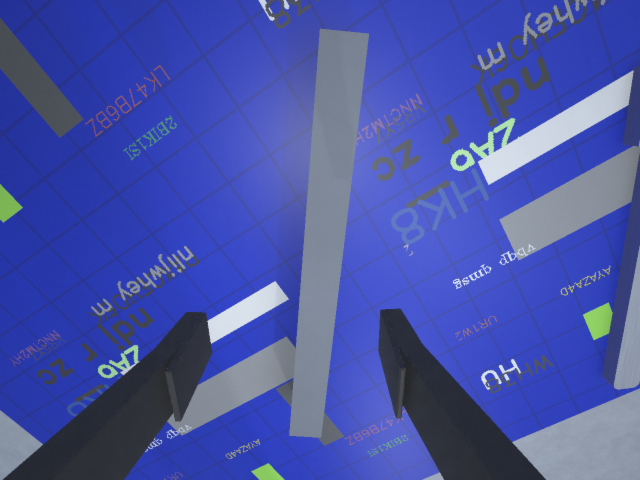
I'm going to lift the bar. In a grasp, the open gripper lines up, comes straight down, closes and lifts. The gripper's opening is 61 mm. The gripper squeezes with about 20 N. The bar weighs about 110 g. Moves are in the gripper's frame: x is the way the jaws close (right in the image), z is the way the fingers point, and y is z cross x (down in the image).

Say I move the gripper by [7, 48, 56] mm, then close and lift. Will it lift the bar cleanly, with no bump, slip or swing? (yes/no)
yes
